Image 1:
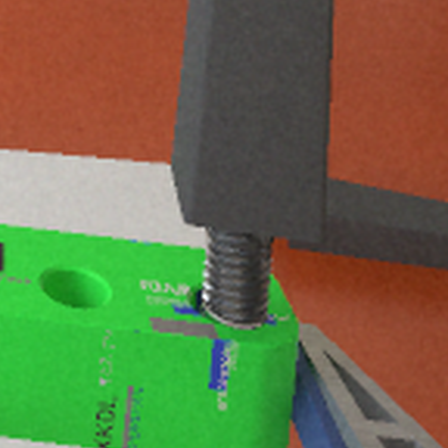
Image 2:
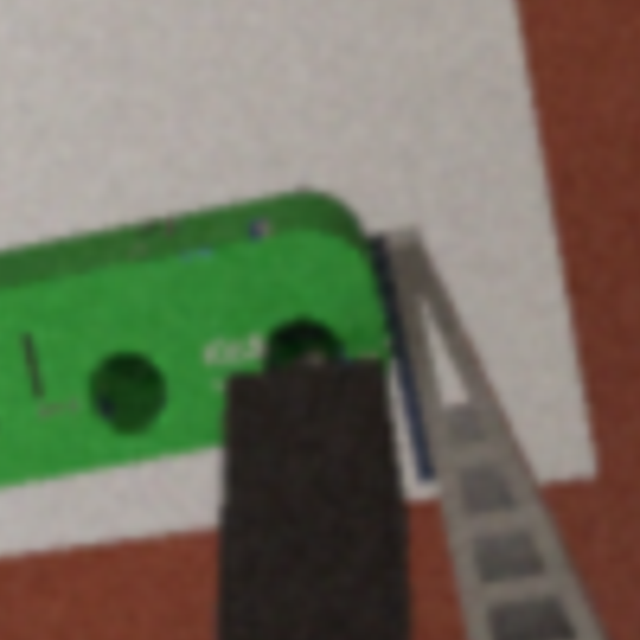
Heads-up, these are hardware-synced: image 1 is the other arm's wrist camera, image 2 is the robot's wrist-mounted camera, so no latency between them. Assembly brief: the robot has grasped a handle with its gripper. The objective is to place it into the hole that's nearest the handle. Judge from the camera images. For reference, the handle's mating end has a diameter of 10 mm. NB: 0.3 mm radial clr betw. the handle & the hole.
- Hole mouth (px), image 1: (224,304)
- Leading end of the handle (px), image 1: (234,311)
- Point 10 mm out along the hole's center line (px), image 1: (230,240)
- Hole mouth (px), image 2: (304,358)
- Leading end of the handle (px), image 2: (315,391)
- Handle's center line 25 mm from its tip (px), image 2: (315,477)
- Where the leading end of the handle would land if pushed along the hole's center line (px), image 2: (314,387)
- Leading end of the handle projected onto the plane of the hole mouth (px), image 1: (233,320)
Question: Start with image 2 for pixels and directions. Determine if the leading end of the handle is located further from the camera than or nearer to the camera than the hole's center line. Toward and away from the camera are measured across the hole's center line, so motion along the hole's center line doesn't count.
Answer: Further
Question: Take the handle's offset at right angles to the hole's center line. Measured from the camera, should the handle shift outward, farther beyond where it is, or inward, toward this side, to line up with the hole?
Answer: Inward
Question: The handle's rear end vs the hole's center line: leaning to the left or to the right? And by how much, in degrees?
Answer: 1 degree left
